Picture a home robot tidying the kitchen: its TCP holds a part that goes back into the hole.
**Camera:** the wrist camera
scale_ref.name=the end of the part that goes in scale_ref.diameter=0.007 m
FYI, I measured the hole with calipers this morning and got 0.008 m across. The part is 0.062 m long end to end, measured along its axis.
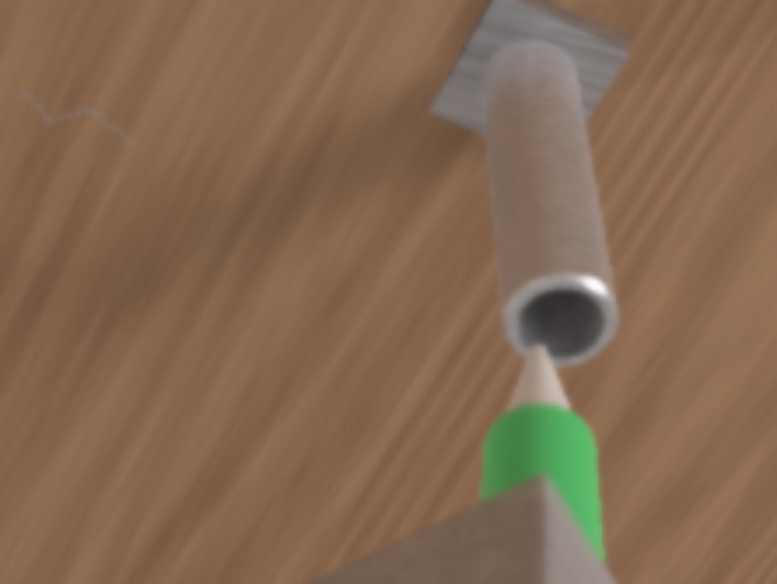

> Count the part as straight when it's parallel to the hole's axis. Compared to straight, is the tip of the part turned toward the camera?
No
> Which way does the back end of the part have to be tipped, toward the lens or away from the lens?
Away from the lens
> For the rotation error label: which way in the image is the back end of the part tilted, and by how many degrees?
Left, 2°
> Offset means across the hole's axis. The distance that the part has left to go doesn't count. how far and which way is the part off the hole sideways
2.3 mm left
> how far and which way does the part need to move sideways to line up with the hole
2.3 mm right
